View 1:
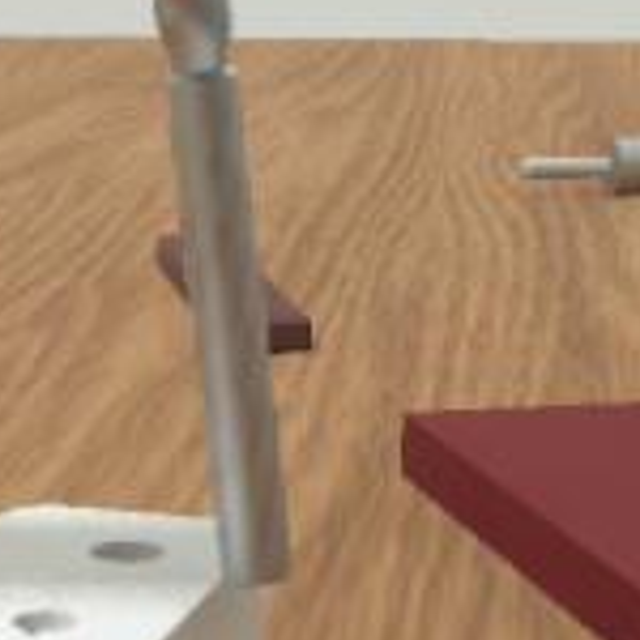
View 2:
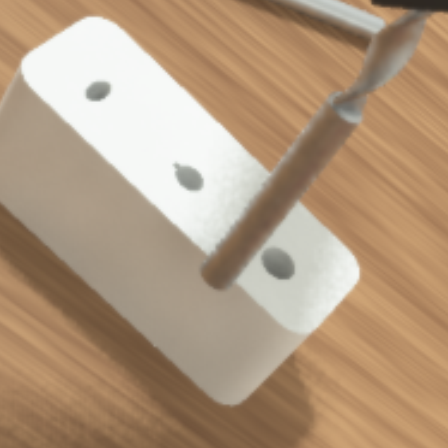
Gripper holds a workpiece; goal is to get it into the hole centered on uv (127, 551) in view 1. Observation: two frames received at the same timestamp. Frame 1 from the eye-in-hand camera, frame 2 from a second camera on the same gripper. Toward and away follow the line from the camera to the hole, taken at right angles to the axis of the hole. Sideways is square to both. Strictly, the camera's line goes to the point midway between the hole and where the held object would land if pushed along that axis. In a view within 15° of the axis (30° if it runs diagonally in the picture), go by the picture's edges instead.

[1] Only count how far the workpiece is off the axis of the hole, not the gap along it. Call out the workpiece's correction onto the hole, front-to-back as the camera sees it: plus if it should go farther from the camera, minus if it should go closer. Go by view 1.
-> +7 mm
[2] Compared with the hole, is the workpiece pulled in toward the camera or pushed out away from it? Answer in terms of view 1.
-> Pulled in
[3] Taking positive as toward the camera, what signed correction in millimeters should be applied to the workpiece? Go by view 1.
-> -7 mm
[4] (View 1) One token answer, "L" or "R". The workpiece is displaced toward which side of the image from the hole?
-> R
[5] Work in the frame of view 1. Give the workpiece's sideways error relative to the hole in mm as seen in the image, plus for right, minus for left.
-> +8 mm
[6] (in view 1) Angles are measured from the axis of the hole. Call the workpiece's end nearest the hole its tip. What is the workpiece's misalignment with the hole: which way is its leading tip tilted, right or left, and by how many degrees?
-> Right, 7 degrees
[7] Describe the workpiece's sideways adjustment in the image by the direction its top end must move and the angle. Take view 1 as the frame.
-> Right, 7°
